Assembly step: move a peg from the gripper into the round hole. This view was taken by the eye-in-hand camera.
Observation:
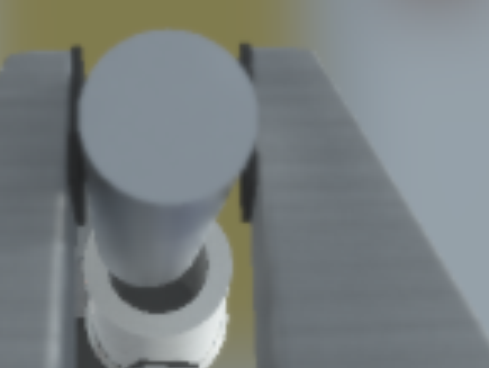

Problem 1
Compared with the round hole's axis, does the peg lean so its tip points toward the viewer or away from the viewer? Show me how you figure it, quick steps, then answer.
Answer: Tip at [147, 234]
50 mm back along its center line: [159, 166]
If it were straight, that would be at [147, 97]
The difference has a component of 67.1 px toward the viewer
At about 8.91 px/mm, that's 67.1 / 8.91 = 7.5 mm
Its back end leans asin(7.5 / 50) = 9° that way, so its tip points away from the viewer
Final answer: Away

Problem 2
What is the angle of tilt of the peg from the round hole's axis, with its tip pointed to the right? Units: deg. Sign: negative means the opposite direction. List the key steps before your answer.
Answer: Tip at [147, 234]
50 mm back along its center line: [159, 166]
If it were straight, that would be at [147, 97]
The difference has a component of 13.5 px to the right
At about 9.6 px/mm, that's 13.5 / 9.6 = 1.4 mm
Its back end leans asin(1.4 / 50) = 2° that way, so its tip points to the left
Final answer: -2

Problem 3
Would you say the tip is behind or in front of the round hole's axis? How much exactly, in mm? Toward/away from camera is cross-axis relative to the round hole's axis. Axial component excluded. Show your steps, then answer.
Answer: Tip at [147, 234], round hole at [157, 264]
Gap along the axis ≈ 9.6 mm
Pushed straight in, it lands at [147, 252]
Its miss has a component of 11.4 px away from the viewer
Scale that way ≈ 6.28 px/mm
Offset = 11.4 / 6.28 = 1.8 mm
Final answer: Behind, 1.8 mm

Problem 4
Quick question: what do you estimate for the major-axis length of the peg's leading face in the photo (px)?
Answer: 105 px

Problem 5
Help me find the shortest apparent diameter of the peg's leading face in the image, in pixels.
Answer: 103 px

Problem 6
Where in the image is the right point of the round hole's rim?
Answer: [208, 264]

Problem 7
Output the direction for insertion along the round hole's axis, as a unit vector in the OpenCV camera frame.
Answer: [-0.04, 0.43, 0.90]

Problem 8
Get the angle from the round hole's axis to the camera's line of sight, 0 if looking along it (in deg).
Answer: 15 degrees

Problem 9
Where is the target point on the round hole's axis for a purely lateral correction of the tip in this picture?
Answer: [158, 247]
